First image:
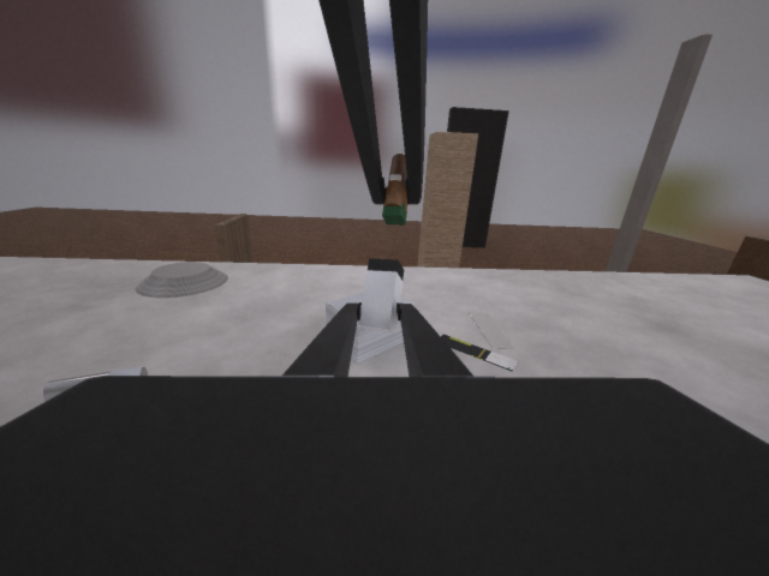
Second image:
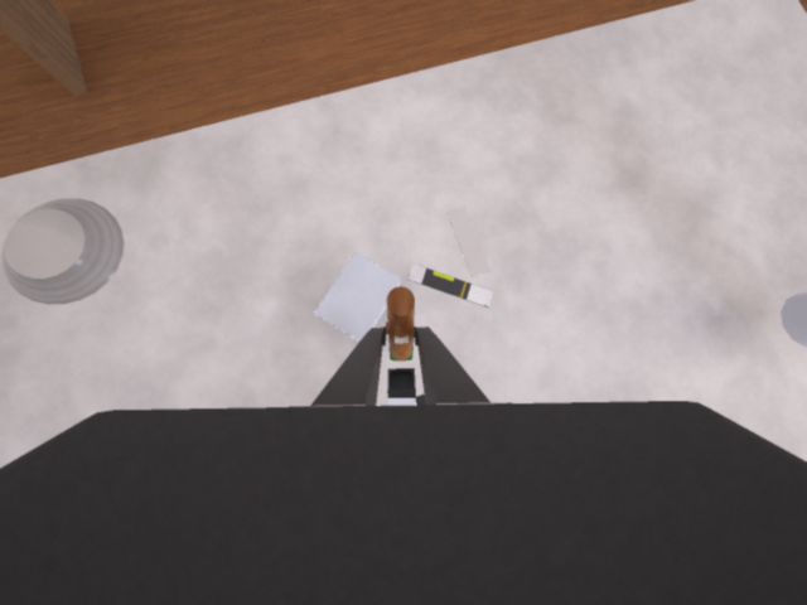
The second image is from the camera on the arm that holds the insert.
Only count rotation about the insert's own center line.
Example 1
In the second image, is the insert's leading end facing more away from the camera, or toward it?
Away
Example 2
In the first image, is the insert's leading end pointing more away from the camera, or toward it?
Toward
